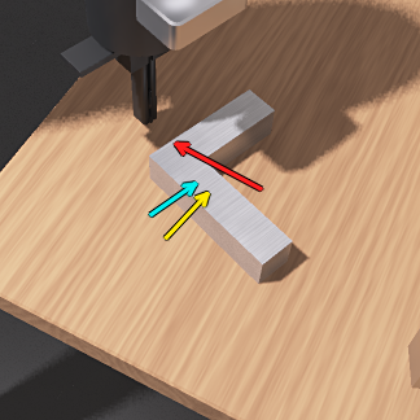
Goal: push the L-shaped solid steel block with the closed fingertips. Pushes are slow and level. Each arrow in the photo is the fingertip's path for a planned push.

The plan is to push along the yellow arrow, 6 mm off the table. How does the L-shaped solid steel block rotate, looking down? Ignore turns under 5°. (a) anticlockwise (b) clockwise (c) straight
c
